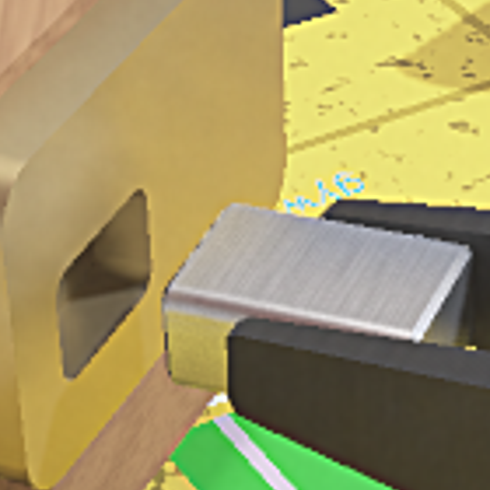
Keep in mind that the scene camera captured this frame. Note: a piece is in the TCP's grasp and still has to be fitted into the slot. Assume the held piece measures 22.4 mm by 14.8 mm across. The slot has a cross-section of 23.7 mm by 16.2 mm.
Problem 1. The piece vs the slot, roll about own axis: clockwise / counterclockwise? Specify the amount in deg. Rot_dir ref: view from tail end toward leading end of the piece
0 degrees
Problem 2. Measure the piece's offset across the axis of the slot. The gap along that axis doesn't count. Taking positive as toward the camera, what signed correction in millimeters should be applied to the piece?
+5.8 mm
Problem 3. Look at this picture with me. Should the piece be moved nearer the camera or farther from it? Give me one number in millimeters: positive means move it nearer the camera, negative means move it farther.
+5.8 mm
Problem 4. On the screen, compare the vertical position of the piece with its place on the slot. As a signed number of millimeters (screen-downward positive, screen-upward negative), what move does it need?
+1.9 mm
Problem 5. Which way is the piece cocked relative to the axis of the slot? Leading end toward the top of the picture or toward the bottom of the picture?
Down
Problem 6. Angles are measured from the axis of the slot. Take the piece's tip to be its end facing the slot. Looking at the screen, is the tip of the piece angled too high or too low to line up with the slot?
Too low
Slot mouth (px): [105, 284]
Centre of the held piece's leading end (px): [198, 291]
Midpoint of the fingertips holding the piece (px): [278, 300]
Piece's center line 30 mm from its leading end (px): [428, 336]
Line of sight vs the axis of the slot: 66 degrees
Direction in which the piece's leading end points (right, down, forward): [-0.93, -0.18, 0.33]
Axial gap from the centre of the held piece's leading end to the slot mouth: 9.7 mm
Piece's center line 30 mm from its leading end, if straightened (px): [425, 346]
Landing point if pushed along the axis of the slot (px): [128, 274]
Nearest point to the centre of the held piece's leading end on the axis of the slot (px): [176, 301]
